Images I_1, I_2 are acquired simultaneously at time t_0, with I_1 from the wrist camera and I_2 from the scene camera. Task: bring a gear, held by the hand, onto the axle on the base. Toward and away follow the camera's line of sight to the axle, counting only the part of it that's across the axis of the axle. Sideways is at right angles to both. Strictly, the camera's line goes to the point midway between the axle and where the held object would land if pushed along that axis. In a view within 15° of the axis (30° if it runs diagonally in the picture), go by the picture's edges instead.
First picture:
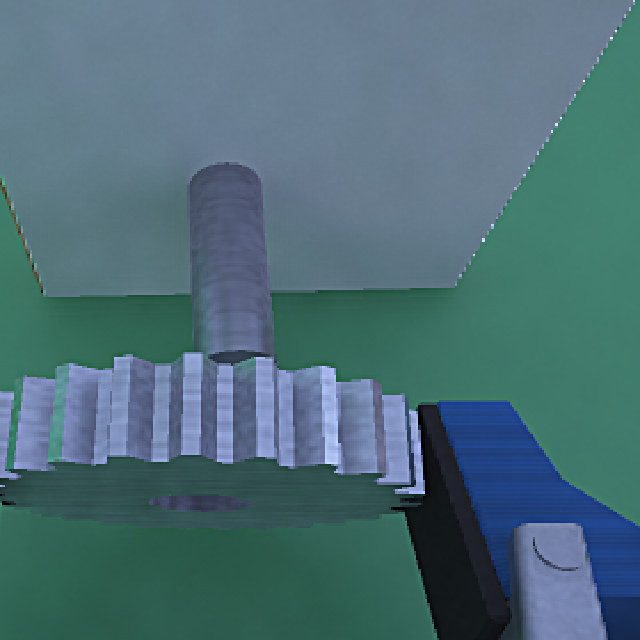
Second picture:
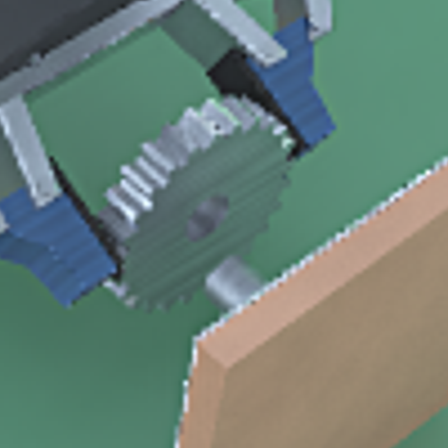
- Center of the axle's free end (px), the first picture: (235, 369)
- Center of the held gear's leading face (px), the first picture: (202, 429)
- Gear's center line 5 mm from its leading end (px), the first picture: (201, 467)
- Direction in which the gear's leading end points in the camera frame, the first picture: [0.02, -0.94, 0.34]
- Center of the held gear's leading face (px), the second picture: (207, 217)
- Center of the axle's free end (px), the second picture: (222, 275)
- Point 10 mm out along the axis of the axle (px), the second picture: (191, 247)
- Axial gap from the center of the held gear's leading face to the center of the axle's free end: 11.2 mm
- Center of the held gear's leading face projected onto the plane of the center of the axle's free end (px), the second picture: (242, 248)
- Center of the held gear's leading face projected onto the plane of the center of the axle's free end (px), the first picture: (199, 352)

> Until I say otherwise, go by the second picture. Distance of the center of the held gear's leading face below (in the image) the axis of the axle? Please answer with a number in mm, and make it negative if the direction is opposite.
-7.4

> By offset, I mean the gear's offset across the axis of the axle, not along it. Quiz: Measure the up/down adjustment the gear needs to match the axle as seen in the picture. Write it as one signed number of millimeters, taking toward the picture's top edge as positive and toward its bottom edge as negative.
-7.4 mm

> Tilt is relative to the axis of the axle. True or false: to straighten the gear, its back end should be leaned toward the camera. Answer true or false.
true

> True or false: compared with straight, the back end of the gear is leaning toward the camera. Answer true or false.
false

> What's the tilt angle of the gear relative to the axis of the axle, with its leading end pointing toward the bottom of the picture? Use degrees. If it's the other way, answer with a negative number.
-0.3
